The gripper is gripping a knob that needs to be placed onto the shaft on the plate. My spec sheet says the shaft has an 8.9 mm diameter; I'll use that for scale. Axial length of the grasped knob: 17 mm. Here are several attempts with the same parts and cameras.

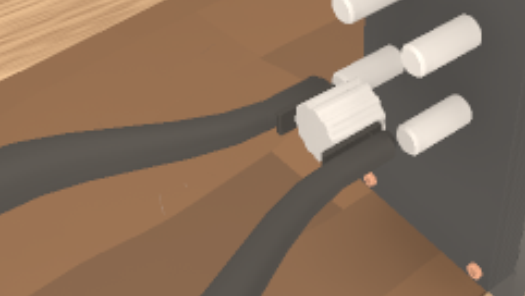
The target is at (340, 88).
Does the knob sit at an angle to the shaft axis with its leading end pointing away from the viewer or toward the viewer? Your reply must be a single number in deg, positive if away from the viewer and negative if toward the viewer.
-1
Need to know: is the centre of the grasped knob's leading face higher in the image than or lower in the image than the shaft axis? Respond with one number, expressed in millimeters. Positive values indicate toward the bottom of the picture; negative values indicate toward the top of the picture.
7.8
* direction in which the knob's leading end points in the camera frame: [0.78, -0.40, 0.49]

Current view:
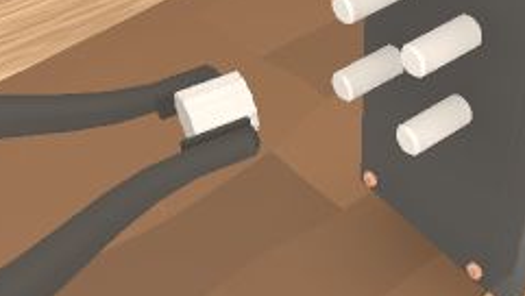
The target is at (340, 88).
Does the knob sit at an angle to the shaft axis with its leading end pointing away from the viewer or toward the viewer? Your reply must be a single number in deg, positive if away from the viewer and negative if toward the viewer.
-10
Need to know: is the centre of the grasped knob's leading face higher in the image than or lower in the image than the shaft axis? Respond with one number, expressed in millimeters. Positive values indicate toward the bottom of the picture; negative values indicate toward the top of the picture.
-8.7
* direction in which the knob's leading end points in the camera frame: [0.87, -0.34, 0.35]

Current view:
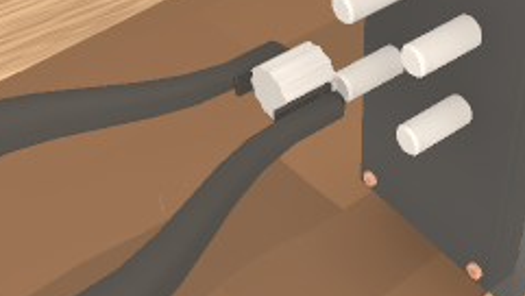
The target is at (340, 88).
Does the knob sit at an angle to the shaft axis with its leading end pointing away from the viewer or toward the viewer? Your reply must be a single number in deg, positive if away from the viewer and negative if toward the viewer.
0
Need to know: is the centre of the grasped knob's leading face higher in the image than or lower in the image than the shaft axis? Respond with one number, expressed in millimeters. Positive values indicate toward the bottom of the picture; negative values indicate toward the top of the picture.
-7.4
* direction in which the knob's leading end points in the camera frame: [0.76, -0.42, 0.50]

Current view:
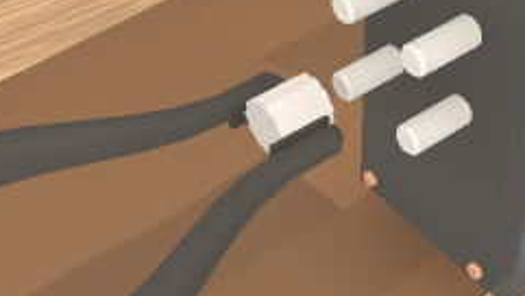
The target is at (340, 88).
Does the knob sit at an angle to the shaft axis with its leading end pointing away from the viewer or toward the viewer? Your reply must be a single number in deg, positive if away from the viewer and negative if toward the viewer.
0
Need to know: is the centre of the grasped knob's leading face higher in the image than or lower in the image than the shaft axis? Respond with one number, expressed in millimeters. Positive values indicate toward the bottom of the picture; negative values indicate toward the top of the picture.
0.0
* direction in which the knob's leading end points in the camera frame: [0.76, -0.42, 0.50]

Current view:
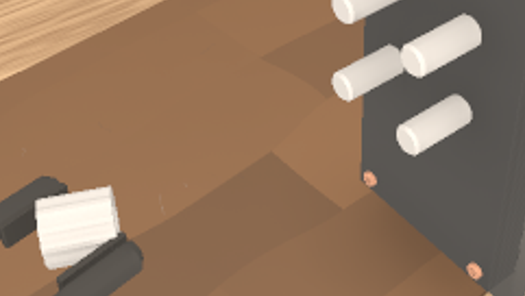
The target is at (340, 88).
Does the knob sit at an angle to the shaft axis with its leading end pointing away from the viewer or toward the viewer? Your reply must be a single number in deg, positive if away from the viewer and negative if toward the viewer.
-18
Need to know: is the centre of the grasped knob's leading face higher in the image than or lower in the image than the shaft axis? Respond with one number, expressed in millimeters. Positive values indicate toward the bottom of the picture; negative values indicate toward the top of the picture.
2.7
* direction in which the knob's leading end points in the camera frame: [0.96, -0.16, 0.21]

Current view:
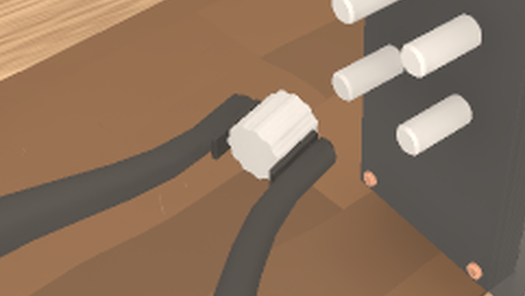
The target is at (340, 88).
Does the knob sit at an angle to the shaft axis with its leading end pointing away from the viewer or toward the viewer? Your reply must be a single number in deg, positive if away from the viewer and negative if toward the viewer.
11
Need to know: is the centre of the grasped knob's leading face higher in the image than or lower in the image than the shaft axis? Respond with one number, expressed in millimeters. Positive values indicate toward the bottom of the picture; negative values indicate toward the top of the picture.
1.0
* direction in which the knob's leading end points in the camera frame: [0.55, -0.54, 0.64]

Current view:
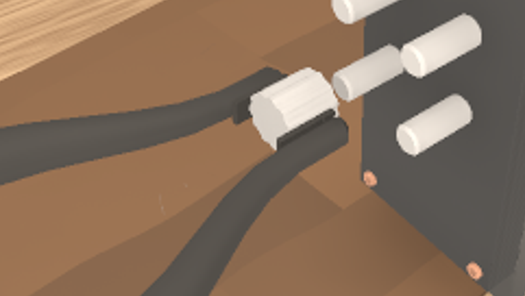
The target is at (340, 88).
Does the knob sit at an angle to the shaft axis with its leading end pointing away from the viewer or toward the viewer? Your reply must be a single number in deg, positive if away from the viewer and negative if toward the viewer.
4
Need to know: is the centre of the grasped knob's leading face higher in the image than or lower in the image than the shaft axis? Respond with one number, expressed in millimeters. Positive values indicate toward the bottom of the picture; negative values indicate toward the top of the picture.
-1.0
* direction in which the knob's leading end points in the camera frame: [0.72, -0.42, 0.56]

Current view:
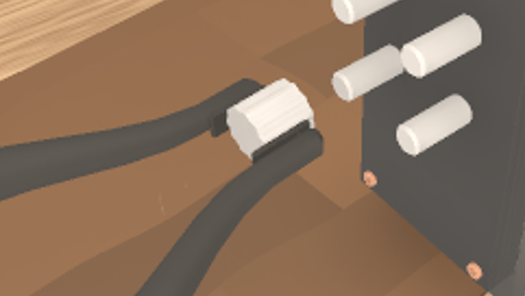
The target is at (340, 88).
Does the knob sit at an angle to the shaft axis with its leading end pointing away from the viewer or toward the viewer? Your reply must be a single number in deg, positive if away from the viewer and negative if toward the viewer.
0
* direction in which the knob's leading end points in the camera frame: [0.73, -0.46, 0.51]
